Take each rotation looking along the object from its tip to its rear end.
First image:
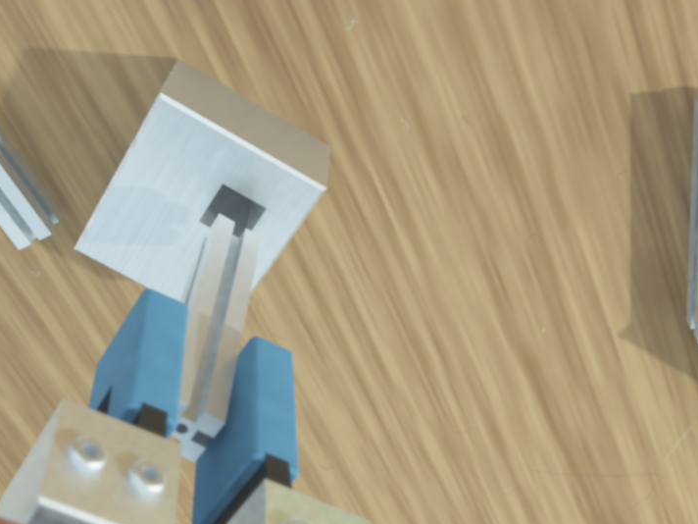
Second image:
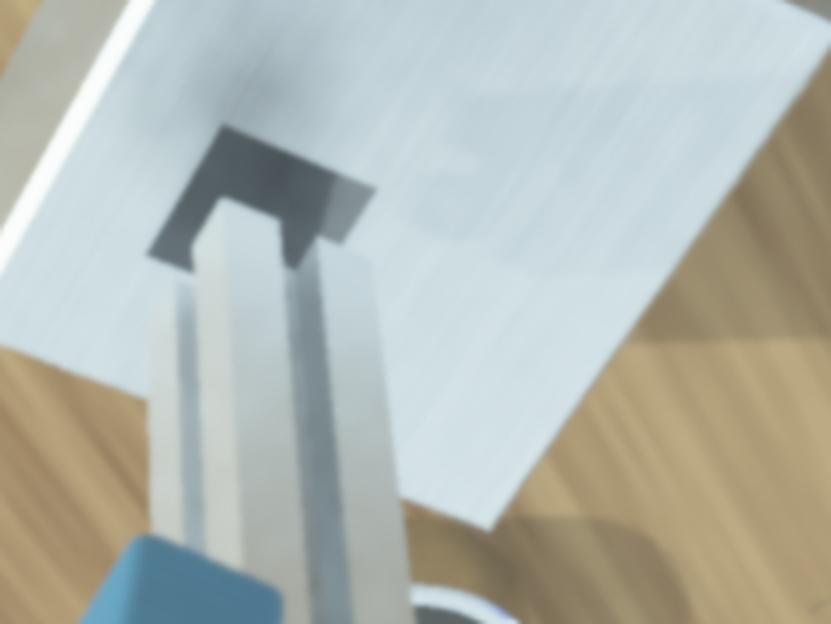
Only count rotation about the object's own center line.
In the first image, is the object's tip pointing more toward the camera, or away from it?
Away

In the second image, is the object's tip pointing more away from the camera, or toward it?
Away
